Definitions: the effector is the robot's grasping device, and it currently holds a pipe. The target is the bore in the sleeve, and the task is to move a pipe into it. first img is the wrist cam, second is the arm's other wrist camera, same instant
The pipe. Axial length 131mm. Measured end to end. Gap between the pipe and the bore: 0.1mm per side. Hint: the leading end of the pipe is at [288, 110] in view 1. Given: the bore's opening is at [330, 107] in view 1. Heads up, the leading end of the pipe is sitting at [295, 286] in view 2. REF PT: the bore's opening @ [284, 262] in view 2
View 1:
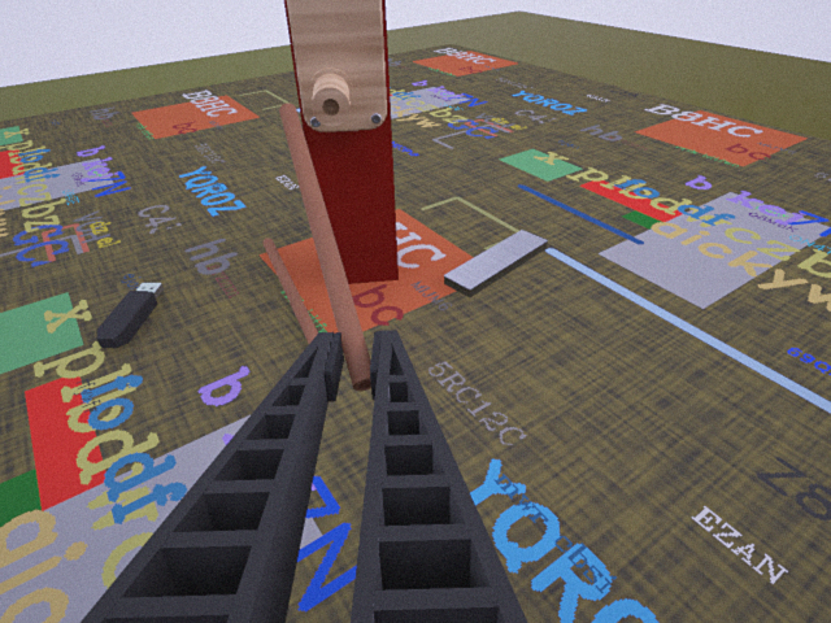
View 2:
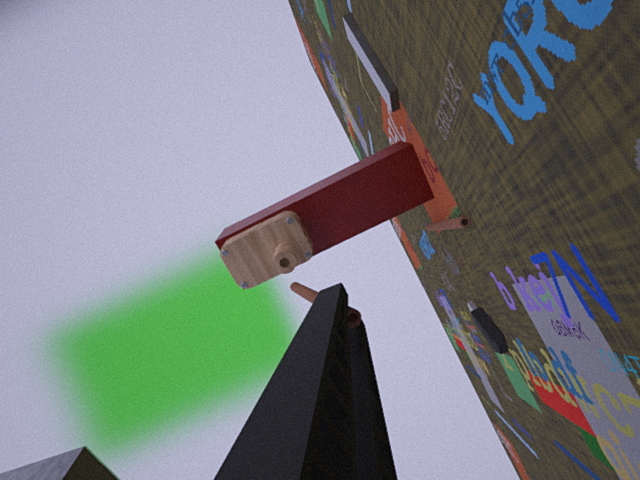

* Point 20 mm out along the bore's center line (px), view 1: [330, 122]
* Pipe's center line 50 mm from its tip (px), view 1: [310, 191]
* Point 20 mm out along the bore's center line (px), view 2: [282, 273]
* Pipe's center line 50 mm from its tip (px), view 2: [309, 294]
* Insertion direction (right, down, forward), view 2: [-0.03, -0.28, 0.96]
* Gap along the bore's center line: 4.2 mm
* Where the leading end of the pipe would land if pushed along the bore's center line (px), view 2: [295, 284]
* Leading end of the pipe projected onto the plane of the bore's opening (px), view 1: [288, 107]
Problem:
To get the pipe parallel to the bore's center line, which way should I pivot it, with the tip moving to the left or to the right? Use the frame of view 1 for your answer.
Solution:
Right
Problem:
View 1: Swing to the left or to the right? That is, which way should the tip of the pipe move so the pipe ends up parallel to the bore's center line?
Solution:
Right
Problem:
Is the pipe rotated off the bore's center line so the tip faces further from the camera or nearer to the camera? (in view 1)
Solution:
Nearer
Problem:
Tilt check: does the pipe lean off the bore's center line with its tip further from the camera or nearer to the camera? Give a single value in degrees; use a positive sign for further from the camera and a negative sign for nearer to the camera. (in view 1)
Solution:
-15
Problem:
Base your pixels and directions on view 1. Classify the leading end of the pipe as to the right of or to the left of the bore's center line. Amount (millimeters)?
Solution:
Left, 16.9 mm
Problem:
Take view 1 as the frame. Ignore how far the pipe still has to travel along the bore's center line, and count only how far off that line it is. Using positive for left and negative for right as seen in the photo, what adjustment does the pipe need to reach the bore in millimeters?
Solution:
-16.9 mm
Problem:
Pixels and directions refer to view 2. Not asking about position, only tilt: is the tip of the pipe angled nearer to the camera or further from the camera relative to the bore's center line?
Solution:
Further
